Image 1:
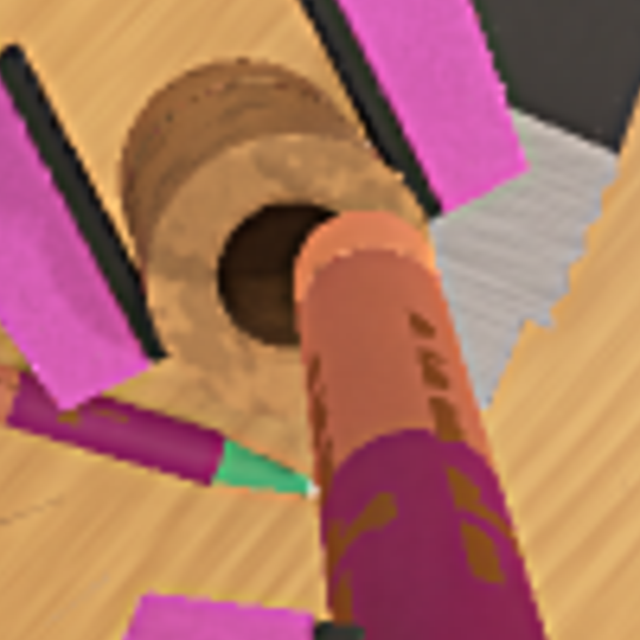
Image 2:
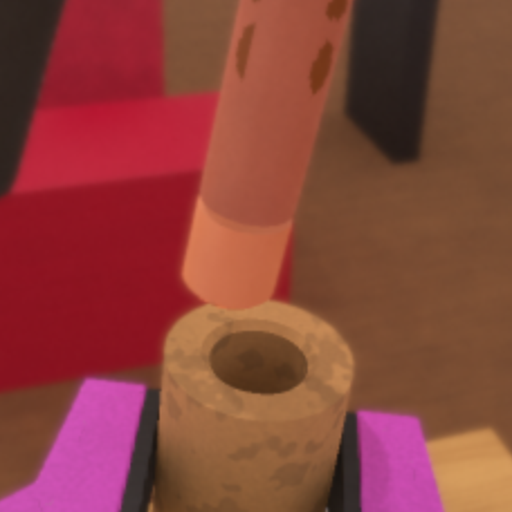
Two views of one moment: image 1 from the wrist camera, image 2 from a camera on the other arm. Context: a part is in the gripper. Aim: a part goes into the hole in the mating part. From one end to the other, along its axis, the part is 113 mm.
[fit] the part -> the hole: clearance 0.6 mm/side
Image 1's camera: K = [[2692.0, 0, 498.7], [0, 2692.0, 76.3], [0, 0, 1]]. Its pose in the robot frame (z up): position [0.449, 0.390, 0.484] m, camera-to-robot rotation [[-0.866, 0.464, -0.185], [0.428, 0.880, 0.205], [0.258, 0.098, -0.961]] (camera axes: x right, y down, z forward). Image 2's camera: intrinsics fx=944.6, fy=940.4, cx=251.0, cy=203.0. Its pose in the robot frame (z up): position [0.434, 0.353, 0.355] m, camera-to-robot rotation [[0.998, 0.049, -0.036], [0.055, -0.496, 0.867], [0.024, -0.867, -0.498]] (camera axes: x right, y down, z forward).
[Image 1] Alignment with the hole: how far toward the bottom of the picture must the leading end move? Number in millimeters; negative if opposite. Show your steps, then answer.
Leading end at [364, 275], hole at [293, 277]
Gap along the axis ≈ 8.7 mm
Pushed straight in, it lands at [348, 251]
Its miss has a component of 23.9 px toward the top of the picture
Scale that way ≈ 13.0 px/mm
Offset = 23.9 / 13.0 = 1.8 mm
Answer: 1.8
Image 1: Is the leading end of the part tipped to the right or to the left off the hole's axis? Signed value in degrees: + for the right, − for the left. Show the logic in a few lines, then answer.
Leading end at [364, 275]
50 mm back along its center line: [414, 524]
If it were straight, that would be at [493, 468]
The difference has a component of 77.9 px to the left
At about 18.18 px/mm, that's 77.9 / 18.18 = 4.3 mm
Its tail end leans asin(4.3 / 50) = 5° that way, so its leading end points to the right
Answer: 5
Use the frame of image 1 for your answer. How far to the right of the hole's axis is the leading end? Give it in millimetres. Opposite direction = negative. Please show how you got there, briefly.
Leading end at [364, 275], hole at [293, 277]
Gap along the axis ≈ 8.7 mm
Pushed straight in, it lands at [348, 251]
Its miss has a component of 55.8 px to the right
Scale that way ≈ 13.2 px/mm
Offset = 55.8 / 13.2 = 4.2 mm
Answer: 4.2
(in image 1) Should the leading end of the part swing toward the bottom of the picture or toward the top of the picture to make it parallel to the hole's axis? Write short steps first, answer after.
Leading end at [364, 275]
50 mm back along its center line: [414, 524]
If it were straight, that would be at [493, 468]
The difference has a component of 53.6 px toward the bottom of the picture
At about 17.84 px/mm, that's 53.6 / 17.84 = 3.0 mm
Its tail end leans asin(3.0 / 50) = 3° that way, so its leading end points toward the top of the picture
Answer: down
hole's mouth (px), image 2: [259, 354]
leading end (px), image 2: [226, 287]
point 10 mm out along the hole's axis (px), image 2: [269, 283]
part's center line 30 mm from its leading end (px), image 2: [288, 32]
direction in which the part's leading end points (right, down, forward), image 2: [-0.21, 0.85, 0.48]
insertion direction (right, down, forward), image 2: [-0.10, 0.86, 0.50]
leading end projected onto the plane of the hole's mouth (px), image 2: [219, 348]
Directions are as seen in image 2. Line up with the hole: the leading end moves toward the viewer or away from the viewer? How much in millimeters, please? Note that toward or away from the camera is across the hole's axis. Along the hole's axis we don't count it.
toward, 0.1 mm
